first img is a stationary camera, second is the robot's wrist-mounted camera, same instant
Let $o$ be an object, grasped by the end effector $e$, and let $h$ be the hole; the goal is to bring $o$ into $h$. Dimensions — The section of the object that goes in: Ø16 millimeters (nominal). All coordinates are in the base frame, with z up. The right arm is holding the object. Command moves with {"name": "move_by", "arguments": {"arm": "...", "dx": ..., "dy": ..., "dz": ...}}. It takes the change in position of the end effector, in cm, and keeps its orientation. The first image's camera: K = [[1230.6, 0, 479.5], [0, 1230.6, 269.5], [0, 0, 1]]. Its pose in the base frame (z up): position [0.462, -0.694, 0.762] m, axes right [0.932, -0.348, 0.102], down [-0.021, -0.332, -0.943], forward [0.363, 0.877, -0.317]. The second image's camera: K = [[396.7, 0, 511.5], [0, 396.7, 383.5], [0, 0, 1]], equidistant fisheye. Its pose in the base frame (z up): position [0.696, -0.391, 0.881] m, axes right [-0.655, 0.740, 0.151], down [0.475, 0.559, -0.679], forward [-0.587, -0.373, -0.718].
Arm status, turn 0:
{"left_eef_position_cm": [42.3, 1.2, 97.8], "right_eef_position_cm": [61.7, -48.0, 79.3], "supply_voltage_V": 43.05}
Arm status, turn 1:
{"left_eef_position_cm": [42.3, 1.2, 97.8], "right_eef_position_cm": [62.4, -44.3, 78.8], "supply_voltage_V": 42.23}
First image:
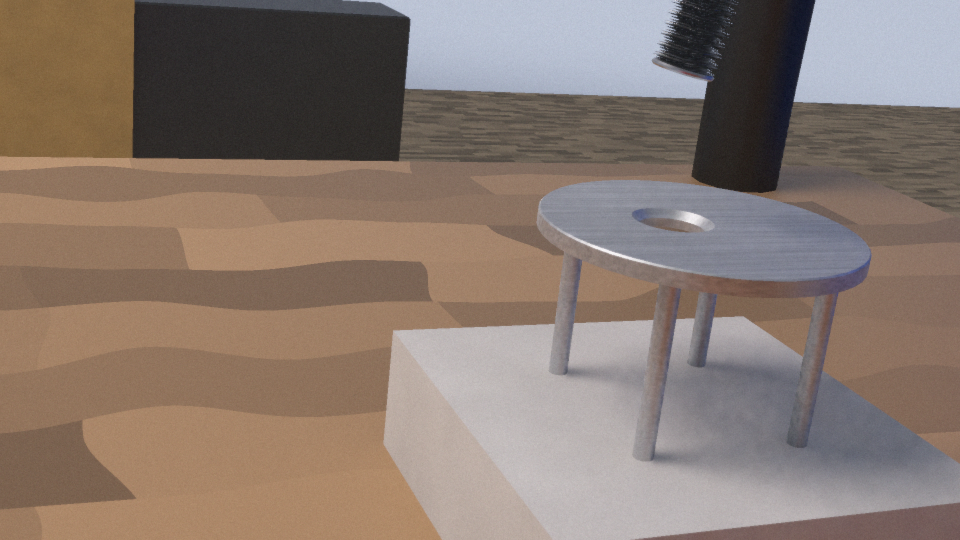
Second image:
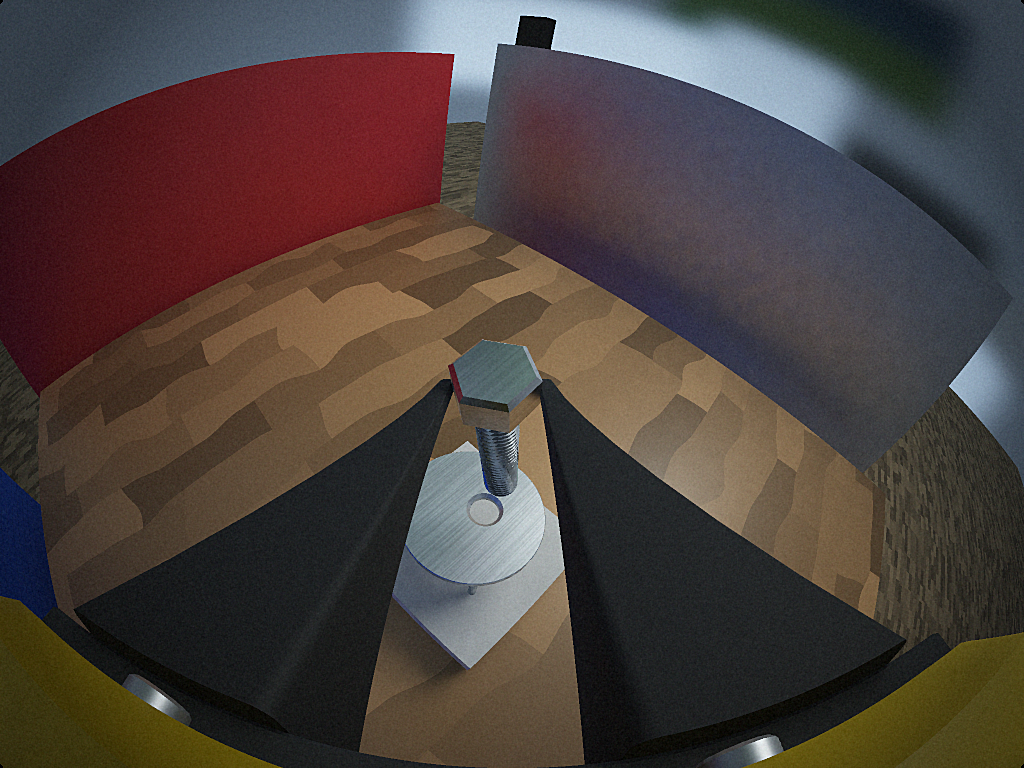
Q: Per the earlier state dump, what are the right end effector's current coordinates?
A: [62.4, -44.3, 78.8]

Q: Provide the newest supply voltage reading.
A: 42.23 V
